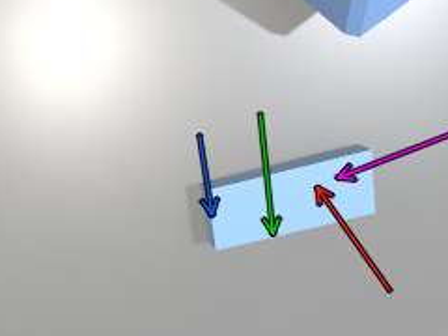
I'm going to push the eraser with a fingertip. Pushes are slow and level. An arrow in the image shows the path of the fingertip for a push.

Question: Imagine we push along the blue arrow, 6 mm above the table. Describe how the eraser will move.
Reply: It slides, and turns counterclockwise by about 30° (seen from above).
